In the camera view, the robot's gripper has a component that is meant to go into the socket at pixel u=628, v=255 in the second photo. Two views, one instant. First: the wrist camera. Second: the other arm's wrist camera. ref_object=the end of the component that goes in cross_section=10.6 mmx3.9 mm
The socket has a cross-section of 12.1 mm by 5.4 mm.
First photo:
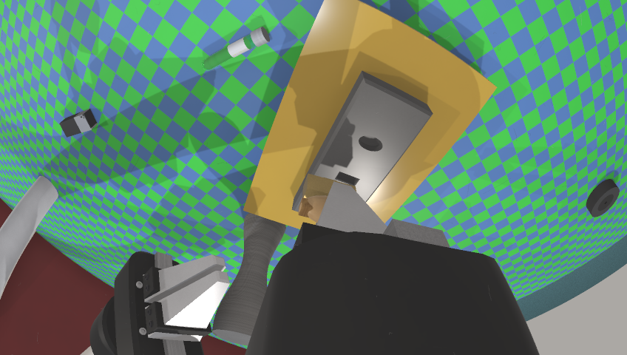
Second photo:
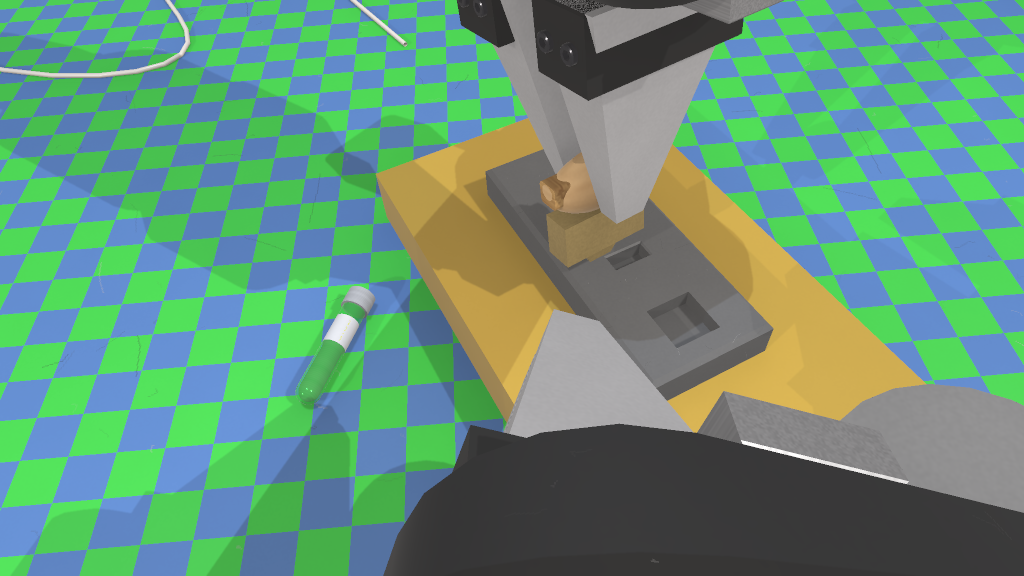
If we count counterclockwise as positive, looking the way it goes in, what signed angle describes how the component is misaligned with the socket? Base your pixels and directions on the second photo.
5°

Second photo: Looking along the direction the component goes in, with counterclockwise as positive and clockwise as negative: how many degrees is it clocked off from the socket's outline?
5°

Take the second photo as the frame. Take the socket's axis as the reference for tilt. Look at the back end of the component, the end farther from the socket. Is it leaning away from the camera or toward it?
Away

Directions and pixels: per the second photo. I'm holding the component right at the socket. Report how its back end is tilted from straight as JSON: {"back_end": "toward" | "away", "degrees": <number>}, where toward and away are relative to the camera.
{"back_end": "away", "degrees": 7}

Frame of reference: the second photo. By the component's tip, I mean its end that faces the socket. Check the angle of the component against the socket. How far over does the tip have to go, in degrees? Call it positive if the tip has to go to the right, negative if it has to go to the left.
-5°

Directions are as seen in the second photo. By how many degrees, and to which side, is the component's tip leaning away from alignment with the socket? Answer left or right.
5 degrees, right

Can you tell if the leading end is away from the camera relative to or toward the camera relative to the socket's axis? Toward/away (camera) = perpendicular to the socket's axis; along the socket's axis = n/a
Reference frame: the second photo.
Toward
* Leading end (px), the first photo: (329, 180)
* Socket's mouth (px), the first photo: (347, 179)
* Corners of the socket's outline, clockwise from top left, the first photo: (339, 172), (358, 179), (354, 185), (335, 178)
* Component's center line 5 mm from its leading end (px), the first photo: (329, 186)
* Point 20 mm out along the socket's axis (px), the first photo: (347, 204)
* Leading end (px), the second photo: (597, 254)
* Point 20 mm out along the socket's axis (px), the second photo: (633, 207)
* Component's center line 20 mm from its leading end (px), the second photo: (595, 197)
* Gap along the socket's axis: 6.9 mm
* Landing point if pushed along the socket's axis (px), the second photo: (596, 270)
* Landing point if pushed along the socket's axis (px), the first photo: (329, 172)

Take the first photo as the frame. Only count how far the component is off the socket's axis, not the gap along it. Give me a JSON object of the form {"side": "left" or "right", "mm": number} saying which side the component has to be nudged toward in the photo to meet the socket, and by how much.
{"side": "right", "mm": 10.2}

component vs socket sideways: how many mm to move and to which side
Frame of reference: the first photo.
10.2 mm, right
